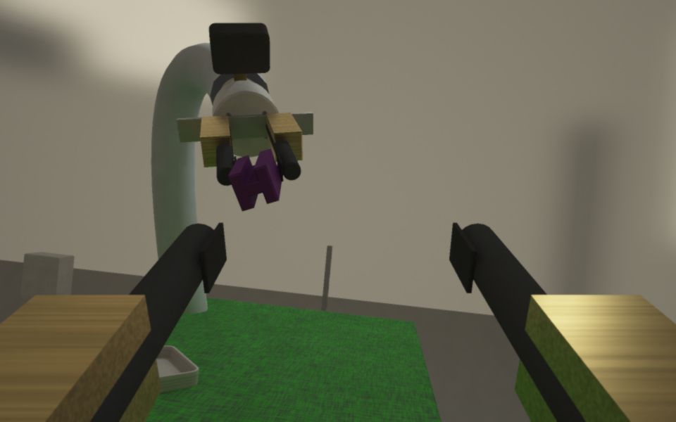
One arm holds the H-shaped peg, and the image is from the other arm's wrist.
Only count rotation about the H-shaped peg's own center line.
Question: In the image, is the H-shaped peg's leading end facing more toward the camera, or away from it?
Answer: toward

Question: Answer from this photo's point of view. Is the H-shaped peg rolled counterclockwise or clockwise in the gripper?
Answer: counterclockwise
